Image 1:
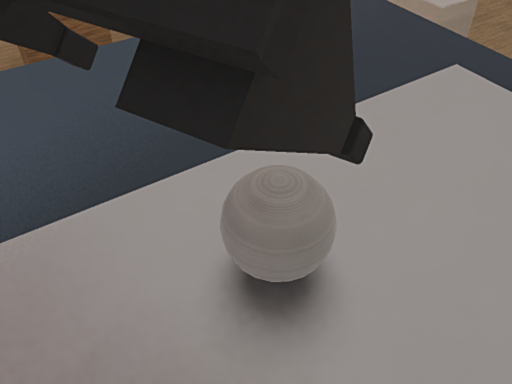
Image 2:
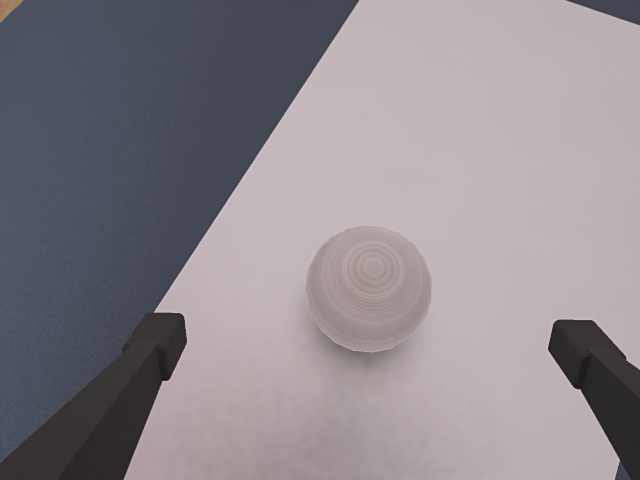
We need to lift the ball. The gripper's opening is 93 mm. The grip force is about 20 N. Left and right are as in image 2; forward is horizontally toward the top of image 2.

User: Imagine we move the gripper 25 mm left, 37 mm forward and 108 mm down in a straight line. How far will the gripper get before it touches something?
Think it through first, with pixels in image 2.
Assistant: Path of the gripper's tip: [366, 332] to [296, 302]
Height above the table: 122 mm to 13 mm
After 85 mm, a finger hits the ball at [419, 305].
Answer: About 85 mm
